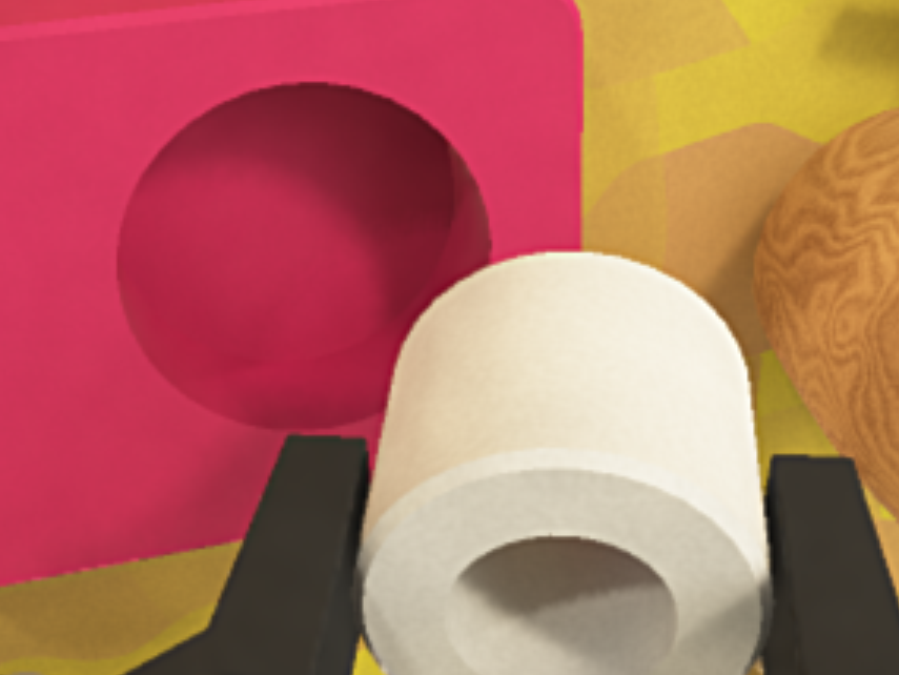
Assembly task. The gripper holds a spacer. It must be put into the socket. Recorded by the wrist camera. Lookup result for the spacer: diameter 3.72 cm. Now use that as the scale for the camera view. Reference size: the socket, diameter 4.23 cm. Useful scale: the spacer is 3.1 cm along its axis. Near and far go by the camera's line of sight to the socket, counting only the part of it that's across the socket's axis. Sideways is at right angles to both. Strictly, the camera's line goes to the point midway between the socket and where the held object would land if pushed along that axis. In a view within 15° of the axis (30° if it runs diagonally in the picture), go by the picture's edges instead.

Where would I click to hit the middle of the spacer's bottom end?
[569, 409]
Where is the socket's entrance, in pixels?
[311, 270]
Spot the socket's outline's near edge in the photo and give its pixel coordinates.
[219, 104]
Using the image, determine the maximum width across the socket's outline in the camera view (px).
376 px
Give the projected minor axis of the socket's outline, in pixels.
345 px
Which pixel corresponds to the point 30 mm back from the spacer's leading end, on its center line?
[561, 613]
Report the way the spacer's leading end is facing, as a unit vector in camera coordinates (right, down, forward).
[0.05, -0.69, 0.72]
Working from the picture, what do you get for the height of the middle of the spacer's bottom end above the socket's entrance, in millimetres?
27 mm
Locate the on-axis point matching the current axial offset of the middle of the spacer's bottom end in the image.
[357, 390]
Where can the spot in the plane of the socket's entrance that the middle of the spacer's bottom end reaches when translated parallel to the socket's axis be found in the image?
[500, 293]
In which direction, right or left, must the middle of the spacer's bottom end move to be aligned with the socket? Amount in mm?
Left, 18 mm
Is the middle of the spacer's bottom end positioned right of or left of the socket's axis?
Right
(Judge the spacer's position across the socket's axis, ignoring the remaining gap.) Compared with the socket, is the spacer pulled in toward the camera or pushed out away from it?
Pushed out
